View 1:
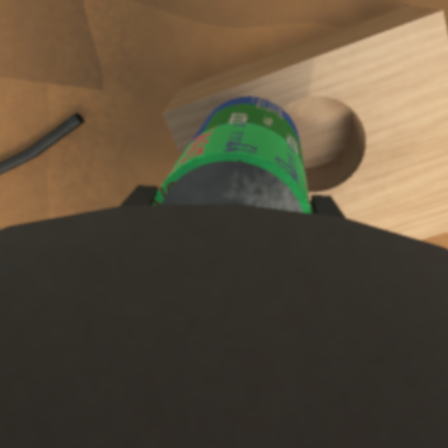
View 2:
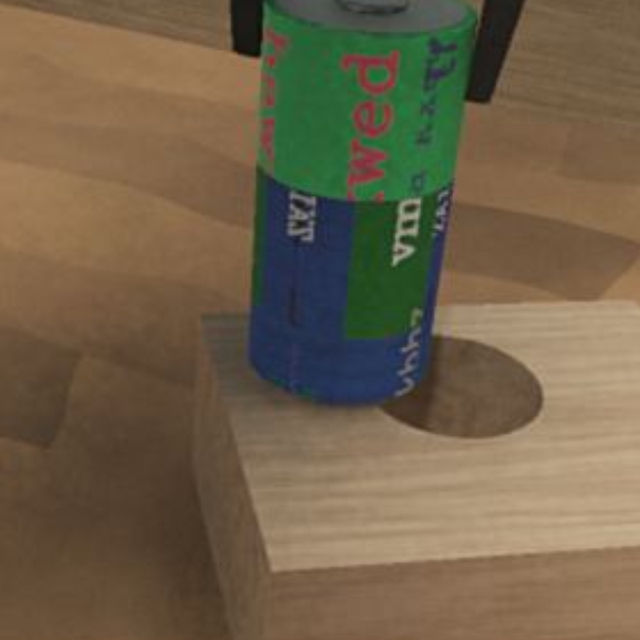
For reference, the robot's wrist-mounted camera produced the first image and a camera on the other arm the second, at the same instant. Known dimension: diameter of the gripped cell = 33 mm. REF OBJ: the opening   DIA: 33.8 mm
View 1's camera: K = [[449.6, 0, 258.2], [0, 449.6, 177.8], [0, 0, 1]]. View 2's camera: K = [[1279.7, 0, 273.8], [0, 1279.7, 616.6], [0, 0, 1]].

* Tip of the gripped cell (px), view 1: [249, 146]
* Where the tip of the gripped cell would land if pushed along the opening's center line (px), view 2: [336, 365]

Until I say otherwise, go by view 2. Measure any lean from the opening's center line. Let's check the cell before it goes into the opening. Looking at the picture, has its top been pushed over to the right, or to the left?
Left

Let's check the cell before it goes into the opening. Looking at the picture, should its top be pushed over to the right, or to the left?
Right
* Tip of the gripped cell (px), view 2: [337, 359]
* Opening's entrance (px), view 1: [314, 146]
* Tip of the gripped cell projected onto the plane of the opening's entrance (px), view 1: [249, 145]

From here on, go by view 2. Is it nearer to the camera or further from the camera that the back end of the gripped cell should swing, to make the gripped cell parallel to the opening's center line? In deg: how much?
4° nearer
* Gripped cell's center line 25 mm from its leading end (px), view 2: [349, 229]
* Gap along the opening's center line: 1 mm
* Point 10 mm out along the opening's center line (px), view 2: [461, 336]
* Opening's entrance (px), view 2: [452, 384]
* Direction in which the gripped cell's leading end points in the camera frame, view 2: [-0.05, 0.77, 0.64]
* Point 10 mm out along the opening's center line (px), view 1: [318, 157]

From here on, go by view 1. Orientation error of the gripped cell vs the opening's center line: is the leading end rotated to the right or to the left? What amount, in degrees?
1° right

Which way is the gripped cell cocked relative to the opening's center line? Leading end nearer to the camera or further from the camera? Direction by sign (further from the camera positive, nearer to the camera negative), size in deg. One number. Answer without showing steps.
4

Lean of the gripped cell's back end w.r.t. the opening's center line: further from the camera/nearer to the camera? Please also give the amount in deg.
4° nearer
